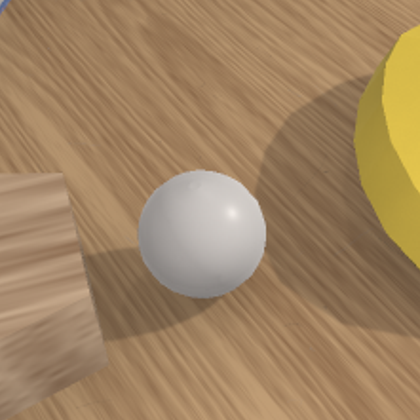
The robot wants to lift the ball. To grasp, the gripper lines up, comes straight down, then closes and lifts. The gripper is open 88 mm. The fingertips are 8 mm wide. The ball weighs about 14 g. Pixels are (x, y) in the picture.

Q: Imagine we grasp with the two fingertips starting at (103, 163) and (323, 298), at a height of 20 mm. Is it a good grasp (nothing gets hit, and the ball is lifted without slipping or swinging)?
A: Yes.
